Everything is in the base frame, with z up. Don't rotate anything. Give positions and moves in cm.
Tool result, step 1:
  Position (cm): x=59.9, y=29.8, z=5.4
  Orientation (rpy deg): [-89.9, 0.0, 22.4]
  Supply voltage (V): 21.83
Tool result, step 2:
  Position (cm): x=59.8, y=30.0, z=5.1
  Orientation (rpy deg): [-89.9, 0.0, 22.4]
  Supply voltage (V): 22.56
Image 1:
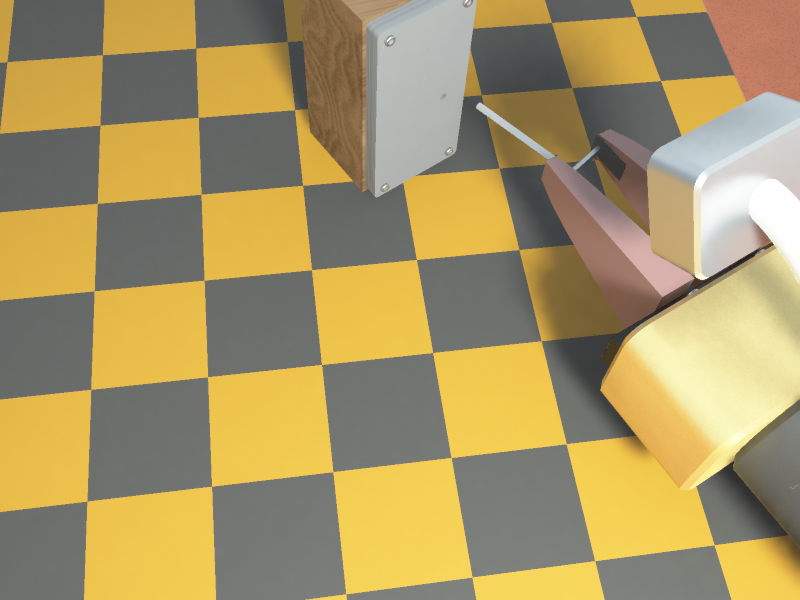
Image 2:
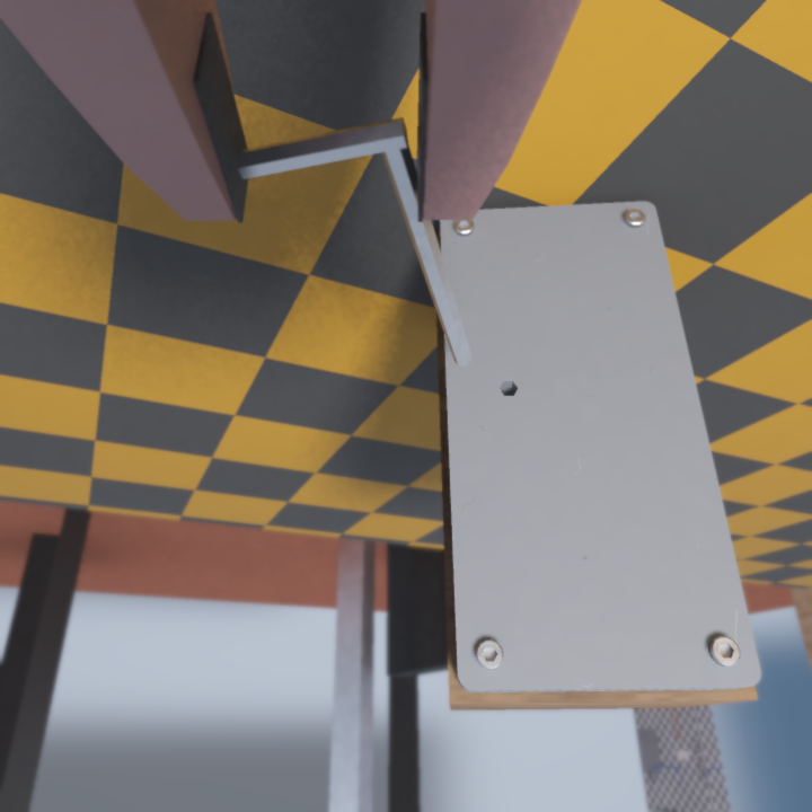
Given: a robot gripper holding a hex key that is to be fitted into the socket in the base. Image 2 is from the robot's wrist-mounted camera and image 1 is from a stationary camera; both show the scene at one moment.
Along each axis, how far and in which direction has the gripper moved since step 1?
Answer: x=-0.1, y=0.2, z=-0.3

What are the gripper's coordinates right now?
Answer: x=59.8, y=30.0, z=5.1

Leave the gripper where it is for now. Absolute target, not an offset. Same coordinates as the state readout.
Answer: x=59.8, y=30.0, z=5.1
